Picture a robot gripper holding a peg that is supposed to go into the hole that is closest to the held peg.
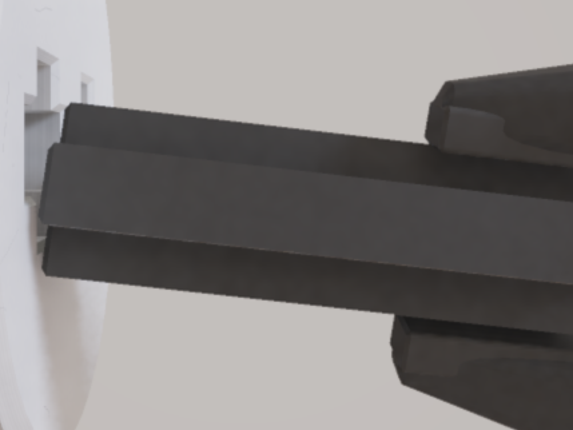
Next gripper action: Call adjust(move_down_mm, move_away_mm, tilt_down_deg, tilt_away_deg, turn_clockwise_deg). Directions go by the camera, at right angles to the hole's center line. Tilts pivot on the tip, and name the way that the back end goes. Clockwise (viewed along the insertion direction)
adjust(-4.9, 0.3, -7, 0, -8)
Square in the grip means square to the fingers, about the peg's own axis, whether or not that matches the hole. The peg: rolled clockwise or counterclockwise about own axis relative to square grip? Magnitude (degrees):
19° clockwise
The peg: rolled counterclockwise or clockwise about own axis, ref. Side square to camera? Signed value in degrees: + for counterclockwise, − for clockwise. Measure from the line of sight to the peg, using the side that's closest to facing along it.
-4
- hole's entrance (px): (48, 150)
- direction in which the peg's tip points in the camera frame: [-0.99, -0.12, -0.03]
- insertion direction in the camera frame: [-1.00, 0.00, -0.02]
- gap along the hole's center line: 1 mm
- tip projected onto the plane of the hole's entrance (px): (48, 190)
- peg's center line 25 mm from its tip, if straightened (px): (259, 190)
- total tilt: 7°
